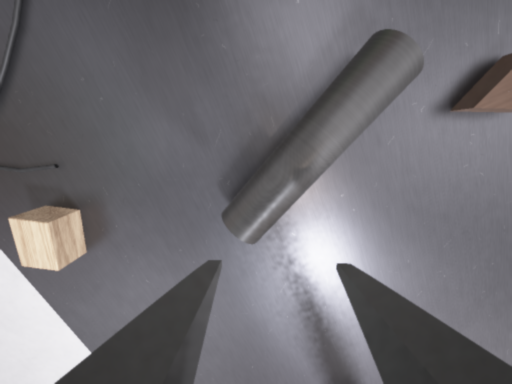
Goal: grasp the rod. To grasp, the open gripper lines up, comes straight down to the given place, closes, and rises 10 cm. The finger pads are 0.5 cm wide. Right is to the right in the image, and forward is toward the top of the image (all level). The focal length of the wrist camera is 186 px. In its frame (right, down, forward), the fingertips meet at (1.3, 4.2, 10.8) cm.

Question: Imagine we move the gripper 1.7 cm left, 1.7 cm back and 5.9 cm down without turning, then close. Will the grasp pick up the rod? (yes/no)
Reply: no

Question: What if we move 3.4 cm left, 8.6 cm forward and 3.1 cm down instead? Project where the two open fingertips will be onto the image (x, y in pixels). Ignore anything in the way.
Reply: (170, 110) and (277, 110)

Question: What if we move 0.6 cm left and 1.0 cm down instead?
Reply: (216, 251) and (320, 254)

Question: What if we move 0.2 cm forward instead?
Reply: (221, 260) and (336, 263)

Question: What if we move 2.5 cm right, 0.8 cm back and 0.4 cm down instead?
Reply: (263, 270) and (373, 272)

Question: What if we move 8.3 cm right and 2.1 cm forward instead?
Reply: (373, 233) and (501, 235)

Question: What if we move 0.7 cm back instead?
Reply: (222, 272) and (334, 275)

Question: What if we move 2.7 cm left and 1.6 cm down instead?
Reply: (186, 246) and (285, 248)

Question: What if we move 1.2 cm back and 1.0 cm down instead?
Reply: (226, 268) and (327, 270)
